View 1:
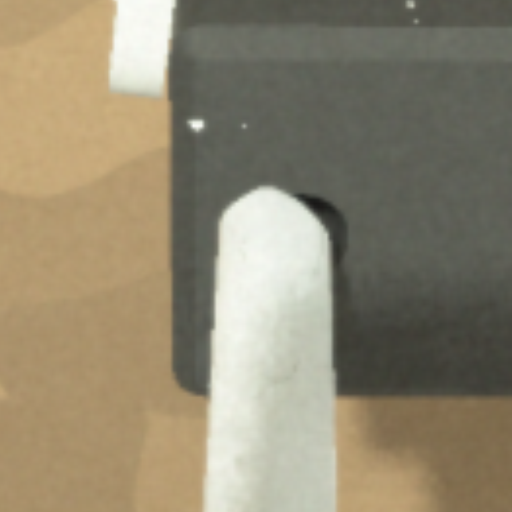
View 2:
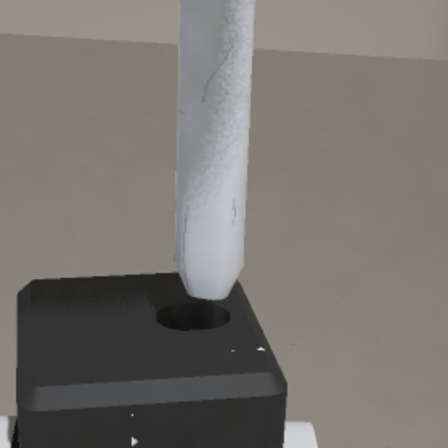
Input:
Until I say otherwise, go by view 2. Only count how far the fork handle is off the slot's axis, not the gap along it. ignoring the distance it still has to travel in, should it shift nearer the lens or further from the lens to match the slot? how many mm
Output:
further from the lens, 5 mm
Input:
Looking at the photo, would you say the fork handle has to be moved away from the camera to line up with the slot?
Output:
Yes
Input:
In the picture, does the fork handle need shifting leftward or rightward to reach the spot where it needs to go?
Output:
It needs shifting leftward.
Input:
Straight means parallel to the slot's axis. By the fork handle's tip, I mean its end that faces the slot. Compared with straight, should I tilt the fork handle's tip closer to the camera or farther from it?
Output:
Farther from the camera.
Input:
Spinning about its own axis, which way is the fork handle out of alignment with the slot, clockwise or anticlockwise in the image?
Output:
It's out clockwise.
